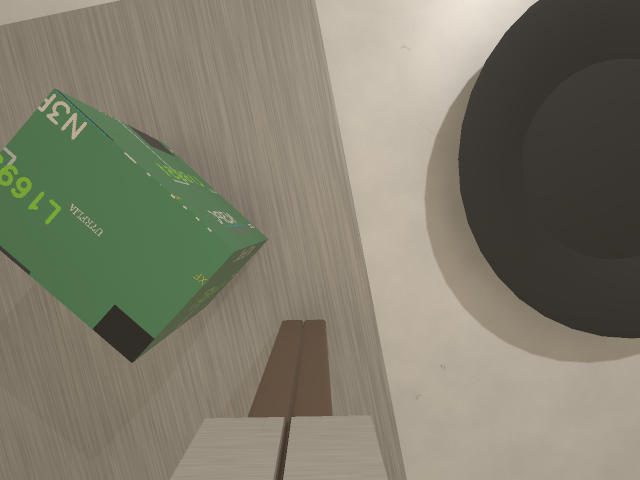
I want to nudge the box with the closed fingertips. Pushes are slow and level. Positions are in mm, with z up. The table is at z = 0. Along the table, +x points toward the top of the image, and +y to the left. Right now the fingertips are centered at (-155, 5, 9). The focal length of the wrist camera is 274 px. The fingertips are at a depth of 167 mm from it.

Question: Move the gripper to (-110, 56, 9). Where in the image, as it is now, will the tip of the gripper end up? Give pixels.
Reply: (219, 262)

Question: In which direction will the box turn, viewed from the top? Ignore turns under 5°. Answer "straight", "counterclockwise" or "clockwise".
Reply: straight

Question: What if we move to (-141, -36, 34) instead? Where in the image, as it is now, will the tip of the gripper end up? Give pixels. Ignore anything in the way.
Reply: (381, 331)

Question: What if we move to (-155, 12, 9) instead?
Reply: (291, 335)
